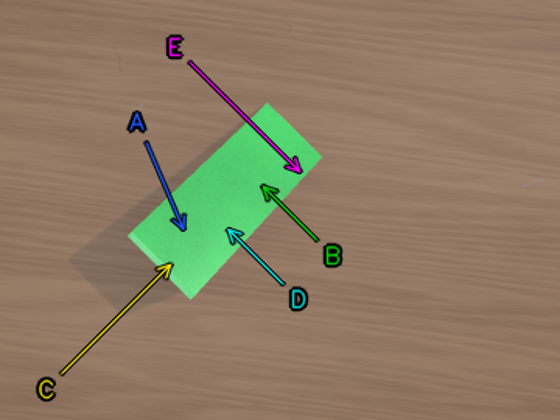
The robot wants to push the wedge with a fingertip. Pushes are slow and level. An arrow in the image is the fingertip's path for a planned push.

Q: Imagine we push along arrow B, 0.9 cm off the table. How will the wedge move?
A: It slides, and turns counterclockwise by about 20° (seen from above).
